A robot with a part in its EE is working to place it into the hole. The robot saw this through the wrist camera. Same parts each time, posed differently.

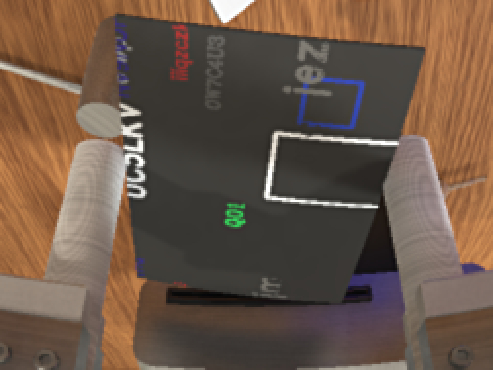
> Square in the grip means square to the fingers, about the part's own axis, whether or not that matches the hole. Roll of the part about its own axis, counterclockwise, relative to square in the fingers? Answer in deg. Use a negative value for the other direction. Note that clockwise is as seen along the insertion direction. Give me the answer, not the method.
-6.5

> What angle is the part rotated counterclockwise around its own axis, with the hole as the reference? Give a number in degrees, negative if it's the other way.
-6.8

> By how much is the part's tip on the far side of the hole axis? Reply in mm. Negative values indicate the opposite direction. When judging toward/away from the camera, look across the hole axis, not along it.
-4.7

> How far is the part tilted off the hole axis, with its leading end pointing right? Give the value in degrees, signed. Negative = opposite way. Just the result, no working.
-2.6
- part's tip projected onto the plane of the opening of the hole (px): x=238, y=307

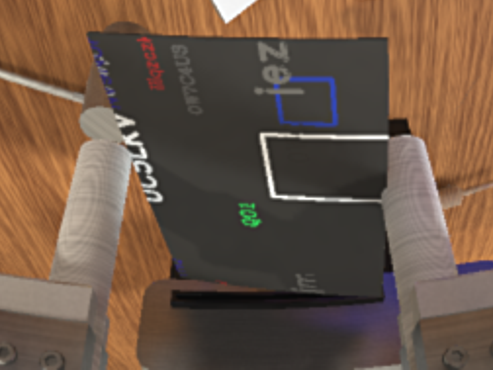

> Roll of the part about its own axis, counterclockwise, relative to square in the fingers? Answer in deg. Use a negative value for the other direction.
-12.6

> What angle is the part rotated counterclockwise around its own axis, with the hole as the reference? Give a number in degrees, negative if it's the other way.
-12.6

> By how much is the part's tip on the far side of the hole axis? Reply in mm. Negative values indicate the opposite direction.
0.0

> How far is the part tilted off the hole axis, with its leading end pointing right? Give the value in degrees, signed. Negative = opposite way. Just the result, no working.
7.2
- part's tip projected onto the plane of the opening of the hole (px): x=278, y=296

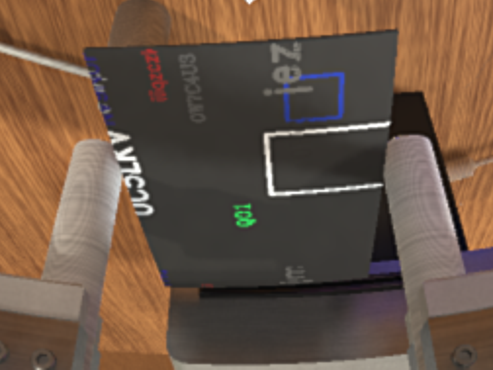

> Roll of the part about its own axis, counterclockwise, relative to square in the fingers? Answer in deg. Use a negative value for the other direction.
-0.1

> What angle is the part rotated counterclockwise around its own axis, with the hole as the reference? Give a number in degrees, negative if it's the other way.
0.0

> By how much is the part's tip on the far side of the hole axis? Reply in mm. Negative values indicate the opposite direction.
-2.0

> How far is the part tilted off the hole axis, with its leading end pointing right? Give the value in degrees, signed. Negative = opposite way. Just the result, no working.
3.9
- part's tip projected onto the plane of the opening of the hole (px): x=265, y=288

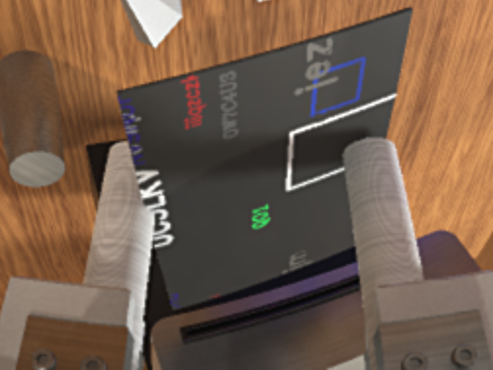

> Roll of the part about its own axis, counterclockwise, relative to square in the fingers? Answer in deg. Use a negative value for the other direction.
21.6

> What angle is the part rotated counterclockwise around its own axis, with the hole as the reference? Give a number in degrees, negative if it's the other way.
0.7

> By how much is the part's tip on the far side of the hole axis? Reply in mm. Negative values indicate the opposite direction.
1.2

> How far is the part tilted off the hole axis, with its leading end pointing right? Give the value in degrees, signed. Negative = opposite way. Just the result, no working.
5.7
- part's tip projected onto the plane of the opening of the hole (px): x=263, y=298

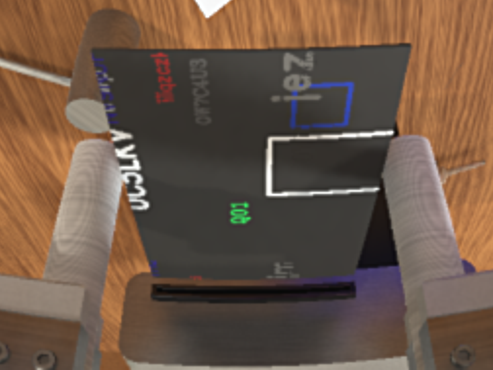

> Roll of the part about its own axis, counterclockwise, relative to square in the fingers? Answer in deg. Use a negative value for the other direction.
0.0

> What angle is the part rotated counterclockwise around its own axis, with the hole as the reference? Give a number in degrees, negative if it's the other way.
0.0

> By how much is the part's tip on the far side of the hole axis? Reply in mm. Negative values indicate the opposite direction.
0.0

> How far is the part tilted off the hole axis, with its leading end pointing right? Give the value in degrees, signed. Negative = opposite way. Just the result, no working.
0.0
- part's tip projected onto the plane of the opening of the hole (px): x=253, y=291

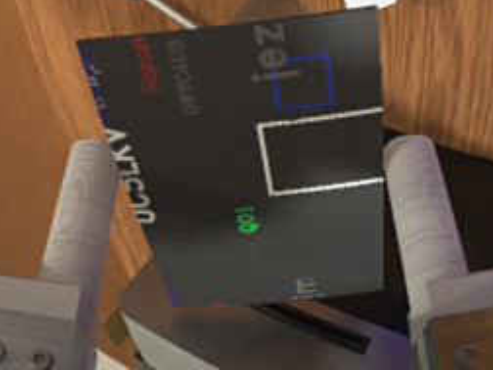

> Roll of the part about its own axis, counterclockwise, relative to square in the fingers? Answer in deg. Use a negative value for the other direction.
-0.6

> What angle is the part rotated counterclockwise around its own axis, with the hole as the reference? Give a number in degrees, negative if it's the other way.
29.7

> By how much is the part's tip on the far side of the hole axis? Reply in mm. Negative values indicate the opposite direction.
-1.1

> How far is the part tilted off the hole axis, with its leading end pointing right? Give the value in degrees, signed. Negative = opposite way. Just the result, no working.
8.5
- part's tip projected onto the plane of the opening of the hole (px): x=277, y=307

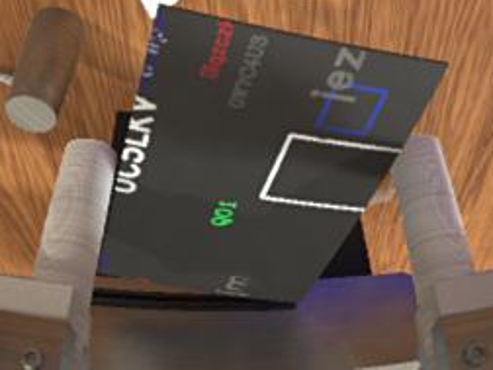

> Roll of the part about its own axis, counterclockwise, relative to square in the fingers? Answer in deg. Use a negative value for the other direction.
0.9

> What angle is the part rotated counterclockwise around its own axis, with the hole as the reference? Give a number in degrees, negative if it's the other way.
-2.5

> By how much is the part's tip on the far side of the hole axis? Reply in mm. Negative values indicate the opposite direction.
-1.2

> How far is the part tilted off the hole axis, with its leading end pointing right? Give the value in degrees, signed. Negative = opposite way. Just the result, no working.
-12.3
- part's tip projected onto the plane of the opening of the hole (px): x=200, y=303

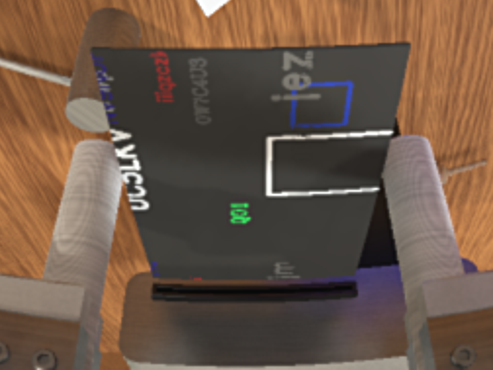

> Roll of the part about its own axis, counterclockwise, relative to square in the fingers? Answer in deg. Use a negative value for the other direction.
0.0

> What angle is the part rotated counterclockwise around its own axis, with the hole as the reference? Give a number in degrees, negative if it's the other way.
0.0

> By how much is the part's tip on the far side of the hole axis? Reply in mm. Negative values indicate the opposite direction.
0.0

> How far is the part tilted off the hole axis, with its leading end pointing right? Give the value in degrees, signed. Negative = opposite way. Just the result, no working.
0.1
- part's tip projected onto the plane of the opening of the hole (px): x=254, y=291
